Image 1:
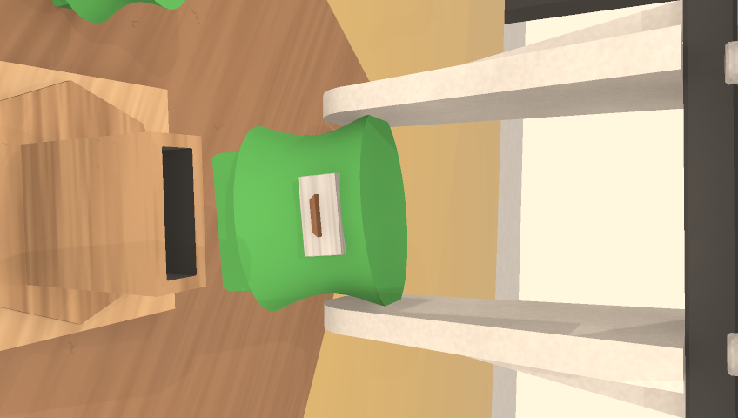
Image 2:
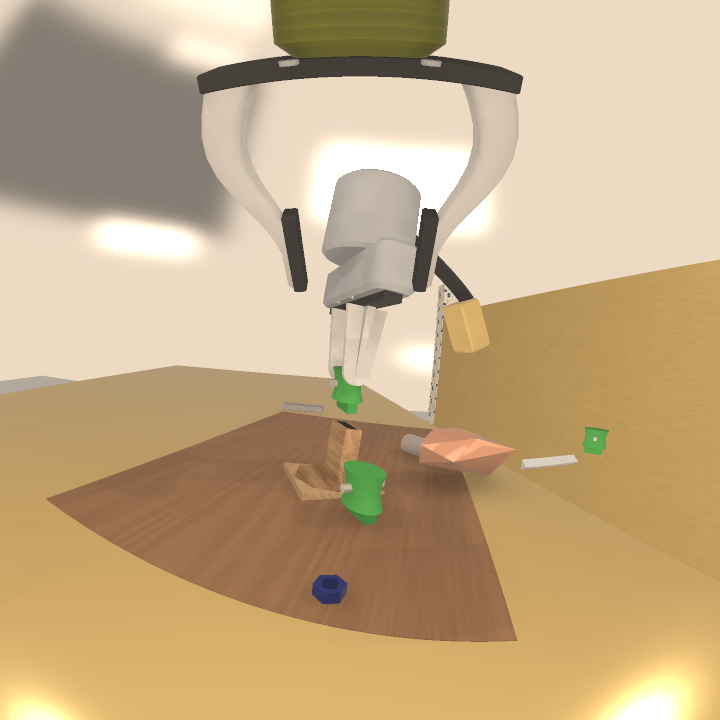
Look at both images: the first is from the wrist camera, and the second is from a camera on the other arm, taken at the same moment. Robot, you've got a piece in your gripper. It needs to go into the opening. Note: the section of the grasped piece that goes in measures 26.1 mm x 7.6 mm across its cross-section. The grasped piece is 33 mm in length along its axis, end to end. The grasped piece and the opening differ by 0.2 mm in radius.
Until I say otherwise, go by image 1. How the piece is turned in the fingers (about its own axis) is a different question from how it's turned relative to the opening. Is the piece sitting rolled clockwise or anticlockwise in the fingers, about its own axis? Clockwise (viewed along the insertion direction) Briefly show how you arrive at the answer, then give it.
Across its leading end, its midline runs from (223, 158) to (234, 285)
Square in the fingers, that would run from (224, 158) to (232, 285)
So it's rolled about 2° anticlockwise
Answer: Anticlockwise

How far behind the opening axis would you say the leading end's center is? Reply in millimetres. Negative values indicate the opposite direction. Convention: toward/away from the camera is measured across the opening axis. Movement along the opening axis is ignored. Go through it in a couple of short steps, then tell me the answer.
Image 1: leading end at (228, 221), opening at (179, 212)
Image 2: leading end at (346, 410), opening at (346, 424)
Let g be the gap along the axis, d the offset away from image 1's camera, and s the offset downward in image 1
s ≈ 1.8 mm
In image 1 it looks 9.1 mm out along the axis: 0.69 g + 0.73 d - 0.01 s = 9.1
In image 2 it looks 11.6 mm out along the axis: 0.98 g - 0.06 d + 0.17 s = 11.6
Solving: g = 11.6 mm, d = 1.5 mm
Answer: 1.5

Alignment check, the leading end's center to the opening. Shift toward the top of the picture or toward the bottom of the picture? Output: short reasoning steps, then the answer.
Leading end at (228, 221), opening at (179, 212)
Gap along the axis ≈ 11.6 mm
Pushed straight in, it lands at (185, 221)
Its miss has a component of 8.7 px toward the bottom of the picture
Scale that way ≈ 4.91 px/mm
Offset = 8.7 / 4.91 = 1.8 mm
Answer: Up

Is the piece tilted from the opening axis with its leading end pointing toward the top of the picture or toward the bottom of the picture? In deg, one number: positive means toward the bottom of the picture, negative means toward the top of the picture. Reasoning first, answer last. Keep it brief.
Leading end at (228, 221)
30 mm back along its center line: (371, 210)
If it were straight, that would be at (362, 222)
The difference has a component of 12.3 px toward the top of the picture
At about 5.75 px/mm, that's 12.3 / 5.75 = 2.1 mm
Its tail end leans asin(2.1 / 30) = 4° that way, so its leading end points toward the bottom of the picture
Answer: 4

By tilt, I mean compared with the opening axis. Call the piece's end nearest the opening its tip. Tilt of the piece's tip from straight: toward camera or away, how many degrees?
Toward, 7°

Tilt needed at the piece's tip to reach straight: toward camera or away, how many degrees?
Away, 7°

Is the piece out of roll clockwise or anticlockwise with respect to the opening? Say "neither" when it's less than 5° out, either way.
neither

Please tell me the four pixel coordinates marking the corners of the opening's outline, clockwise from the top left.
(161, 146), (192, 148), (196, 275), (166, 281)

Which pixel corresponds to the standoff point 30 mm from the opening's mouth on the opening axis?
(301, 212)

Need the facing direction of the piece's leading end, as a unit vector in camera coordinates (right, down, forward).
[-0.93, 0.08, 0.37]

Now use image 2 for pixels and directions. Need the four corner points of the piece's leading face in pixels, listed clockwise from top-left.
(336, 406), (345, 406), (356, 413), (347, 414)

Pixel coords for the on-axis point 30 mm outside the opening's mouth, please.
(352, 387)

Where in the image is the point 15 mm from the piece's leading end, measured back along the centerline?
(347, 391)

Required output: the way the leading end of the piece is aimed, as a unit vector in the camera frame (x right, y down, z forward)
[-0.07, 0.99, 0.10]

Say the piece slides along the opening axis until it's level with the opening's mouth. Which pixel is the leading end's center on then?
(343, 424)
